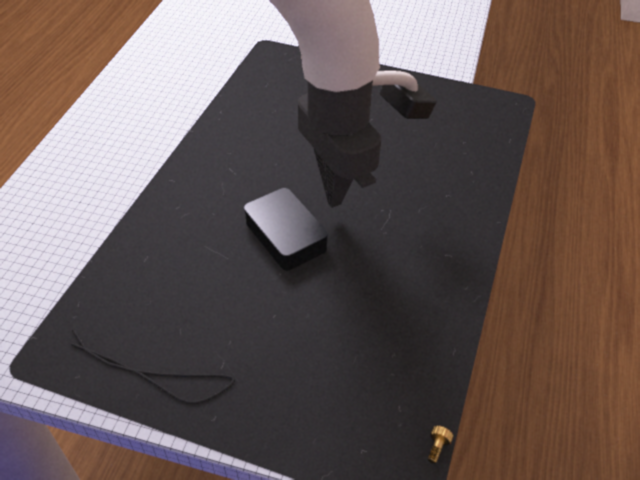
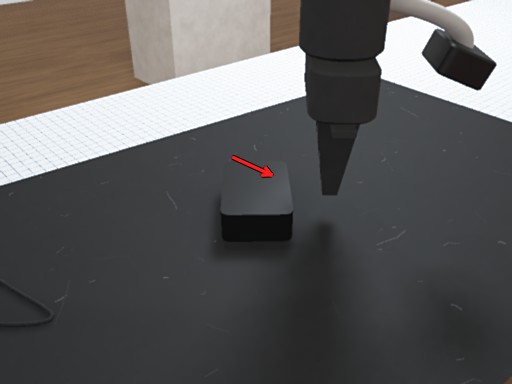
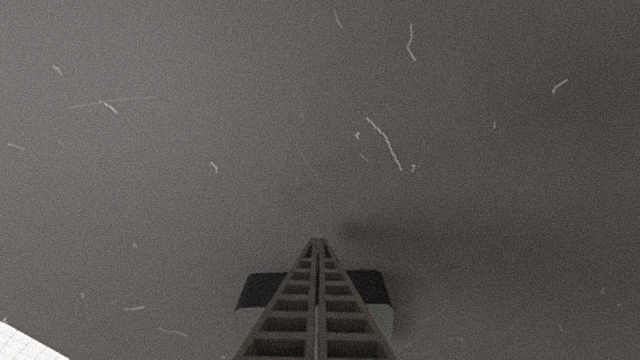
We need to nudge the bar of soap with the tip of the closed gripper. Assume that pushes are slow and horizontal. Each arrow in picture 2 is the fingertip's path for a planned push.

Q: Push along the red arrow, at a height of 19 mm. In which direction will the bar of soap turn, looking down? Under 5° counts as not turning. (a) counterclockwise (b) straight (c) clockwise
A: c
